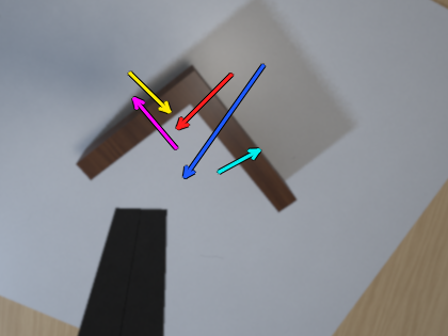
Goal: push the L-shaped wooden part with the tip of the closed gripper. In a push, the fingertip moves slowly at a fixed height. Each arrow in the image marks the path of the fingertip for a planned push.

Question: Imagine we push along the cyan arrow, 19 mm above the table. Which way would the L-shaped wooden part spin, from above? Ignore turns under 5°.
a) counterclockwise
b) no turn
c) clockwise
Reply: a
